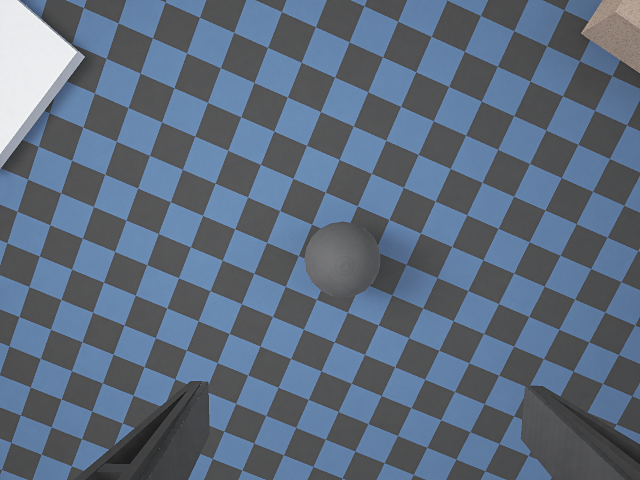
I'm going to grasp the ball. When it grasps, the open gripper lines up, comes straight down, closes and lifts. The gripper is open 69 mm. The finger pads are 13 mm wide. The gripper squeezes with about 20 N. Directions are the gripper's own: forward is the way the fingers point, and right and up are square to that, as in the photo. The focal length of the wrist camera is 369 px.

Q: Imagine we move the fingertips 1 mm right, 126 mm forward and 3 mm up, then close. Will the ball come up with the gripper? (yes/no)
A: yes

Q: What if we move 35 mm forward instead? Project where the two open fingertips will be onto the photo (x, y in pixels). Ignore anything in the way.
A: (243, 344) and (462, 347)

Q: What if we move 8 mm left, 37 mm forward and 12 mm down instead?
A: (221, 377) and (433, 380)

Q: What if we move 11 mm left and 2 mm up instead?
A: (158, 400) and (471, 405)

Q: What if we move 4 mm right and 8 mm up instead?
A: (224, 372) and (541, 376)

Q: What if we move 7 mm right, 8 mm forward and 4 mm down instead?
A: (247, 405) and (532, 409)

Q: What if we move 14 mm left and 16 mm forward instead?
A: (174, 373) and (435, 377)
